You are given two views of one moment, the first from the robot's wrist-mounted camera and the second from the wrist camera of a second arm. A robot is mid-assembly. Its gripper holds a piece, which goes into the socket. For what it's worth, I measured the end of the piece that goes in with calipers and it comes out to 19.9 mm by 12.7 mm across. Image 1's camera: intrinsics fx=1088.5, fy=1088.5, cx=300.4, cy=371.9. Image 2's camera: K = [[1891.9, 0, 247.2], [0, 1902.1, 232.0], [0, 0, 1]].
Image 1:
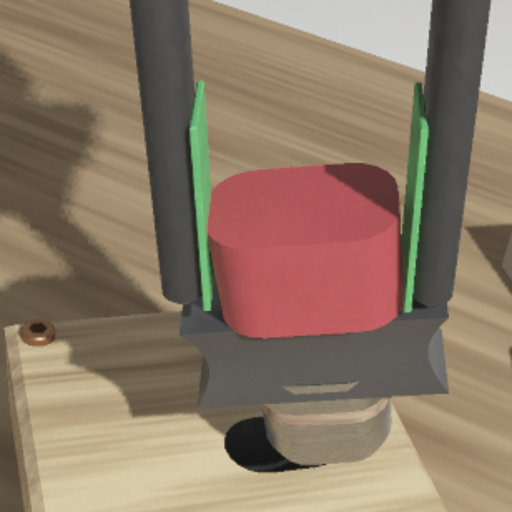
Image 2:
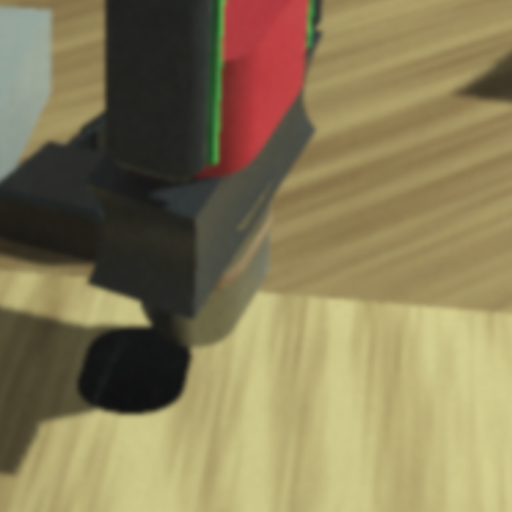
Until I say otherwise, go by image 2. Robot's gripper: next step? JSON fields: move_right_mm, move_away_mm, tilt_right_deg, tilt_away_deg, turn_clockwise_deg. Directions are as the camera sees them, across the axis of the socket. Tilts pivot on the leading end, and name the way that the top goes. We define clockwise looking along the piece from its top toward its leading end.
{"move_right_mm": -8.4, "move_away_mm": -3.5, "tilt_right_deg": 1, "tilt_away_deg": 14, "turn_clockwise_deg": -17}
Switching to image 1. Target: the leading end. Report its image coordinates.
(330, 437)
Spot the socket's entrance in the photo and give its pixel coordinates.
(284, 441)
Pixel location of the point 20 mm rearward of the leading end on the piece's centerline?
(319, 348)
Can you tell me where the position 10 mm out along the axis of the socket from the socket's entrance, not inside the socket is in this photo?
(291, 398)
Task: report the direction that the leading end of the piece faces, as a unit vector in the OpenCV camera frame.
[0.10, 0.69, 0.71]
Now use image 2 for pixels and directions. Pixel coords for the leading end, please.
(204, 299)
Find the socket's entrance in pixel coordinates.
(135, 368)
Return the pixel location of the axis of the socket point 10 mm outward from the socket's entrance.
(136, 299)
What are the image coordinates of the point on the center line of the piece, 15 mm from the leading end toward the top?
(206, 208)
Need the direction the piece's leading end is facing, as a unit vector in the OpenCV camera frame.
[-0.03, 0.74, 0.67]
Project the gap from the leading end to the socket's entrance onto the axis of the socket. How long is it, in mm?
8 mm
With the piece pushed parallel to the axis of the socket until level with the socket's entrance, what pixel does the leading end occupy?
(202, 354)
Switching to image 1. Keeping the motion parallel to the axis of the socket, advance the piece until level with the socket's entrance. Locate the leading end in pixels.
(323, 472)
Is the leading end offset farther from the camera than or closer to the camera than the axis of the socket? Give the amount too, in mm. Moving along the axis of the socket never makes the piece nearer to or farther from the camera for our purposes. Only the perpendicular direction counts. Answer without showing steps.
5 mm closer
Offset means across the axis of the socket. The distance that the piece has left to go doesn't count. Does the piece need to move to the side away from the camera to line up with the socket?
Yes
